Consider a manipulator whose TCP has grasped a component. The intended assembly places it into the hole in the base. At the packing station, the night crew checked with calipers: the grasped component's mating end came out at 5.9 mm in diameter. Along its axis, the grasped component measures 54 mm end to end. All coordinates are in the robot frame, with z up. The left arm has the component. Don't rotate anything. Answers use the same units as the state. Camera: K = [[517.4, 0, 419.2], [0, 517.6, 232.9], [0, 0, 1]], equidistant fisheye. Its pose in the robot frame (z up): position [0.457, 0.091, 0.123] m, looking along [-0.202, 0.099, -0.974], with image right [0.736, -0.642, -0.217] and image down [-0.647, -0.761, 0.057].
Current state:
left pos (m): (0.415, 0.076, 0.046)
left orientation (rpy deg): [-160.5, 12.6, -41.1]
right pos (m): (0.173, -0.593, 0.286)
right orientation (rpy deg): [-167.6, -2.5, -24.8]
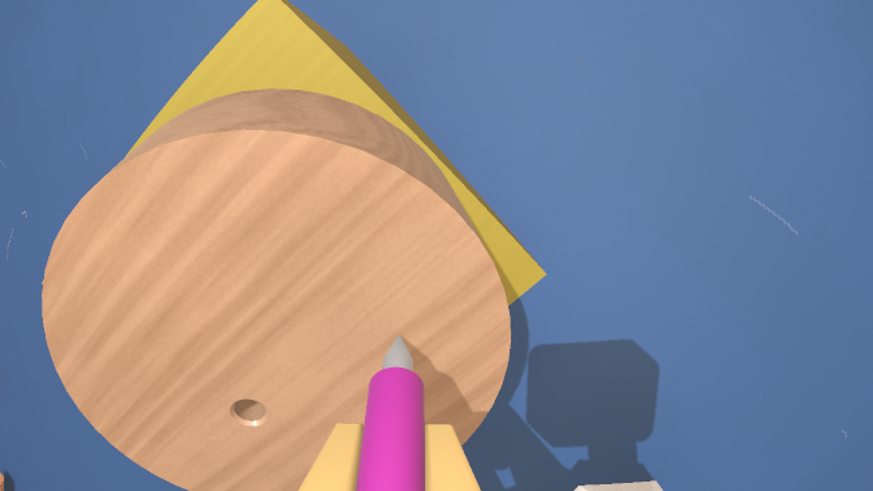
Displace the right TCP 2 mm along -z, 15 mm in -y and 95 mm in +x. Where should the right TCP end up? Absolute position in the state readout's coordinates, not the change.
(0.268, -0.608, 0.284)
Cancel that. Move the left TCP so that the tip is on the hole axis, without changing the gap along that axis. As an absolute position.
(0.375, 0.084, 0.051)
